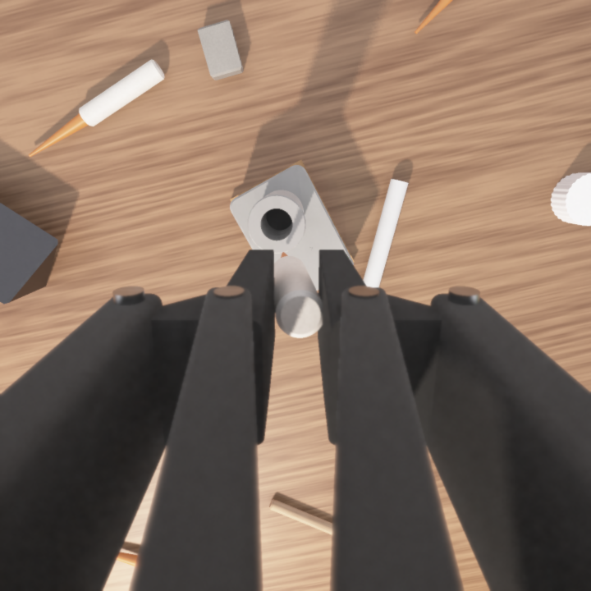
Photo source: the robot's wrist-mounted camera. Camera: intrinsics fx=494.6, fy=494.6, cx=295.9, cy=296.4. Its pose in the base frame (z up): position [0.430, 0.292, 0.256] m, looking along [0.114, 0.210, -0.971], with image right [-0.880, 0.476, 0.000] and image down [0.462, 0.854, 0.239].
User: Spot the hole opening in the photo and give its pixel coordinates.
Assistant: [276, 224]

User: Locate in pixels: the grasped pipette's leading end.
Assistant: [283, 253]

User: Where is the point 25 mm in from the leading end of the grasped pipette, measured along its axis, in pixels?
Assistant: [287, 266]

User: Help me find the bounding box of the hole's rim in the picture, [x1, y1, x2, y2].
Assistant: [260, 208, 292, 240]

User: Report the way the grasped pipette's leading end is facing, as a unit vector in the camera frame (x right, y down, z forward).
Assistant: [-0.07, -0.24, 0.97]

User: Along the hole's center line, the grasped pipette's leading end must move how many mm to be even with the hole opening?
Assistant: Can't tell exactly from nearly end-on: about 0 to 8 mm. A side view would help.

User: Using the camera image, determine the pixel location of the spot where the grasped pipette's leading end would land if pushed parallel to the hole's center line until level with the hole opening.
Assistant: [283, 252]

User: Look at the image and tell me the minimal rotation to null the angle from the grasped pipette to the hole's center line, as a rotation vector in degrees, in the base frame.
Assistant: [2, 3, 0]

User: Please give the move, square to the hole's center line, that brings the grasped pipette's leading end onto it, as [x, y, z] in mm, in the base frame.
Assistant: [-2.5, -9.7, 0.0]

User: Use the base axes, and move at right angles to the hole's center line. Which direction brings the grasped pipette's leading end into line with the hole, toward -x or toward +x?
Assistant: -x

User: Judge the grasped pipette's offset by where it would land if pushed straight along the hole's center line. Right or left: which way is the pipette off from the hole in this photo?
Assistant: It's off to the right.

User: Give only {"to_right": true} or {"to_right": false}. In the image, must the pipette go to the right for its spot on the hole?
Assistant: {"to_right": false}

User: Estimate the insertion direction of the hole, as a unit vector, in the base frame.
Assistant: [0.00, 0.00, -1.00]

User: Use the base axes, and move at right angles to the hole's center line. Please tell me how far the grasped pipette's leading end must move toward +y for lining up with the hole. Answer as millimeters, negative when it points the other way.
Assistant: -9.7

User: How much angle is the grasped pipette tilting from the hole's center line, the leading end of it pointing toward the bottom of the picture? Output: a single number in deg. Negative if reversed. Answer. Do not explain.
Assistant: 0.0

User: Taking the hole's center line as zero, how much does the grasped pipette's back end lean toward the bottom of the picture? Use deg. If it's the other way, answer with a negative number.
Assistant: 0.0

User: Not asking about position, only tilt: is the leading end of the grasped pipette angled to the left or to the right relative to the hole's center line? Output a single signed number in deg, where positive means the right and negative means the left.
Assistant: -3.9

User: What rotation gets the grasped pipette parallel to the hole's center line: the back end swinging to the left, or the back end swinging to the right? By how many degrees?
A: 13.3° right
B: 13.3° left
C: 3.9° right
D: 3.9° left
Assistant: D

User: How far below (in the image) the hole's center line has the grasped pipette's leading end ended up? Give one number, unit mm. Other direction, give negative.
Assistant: 9.8

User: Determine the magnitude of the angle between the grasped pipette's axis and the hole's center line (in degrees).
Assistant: 3.9
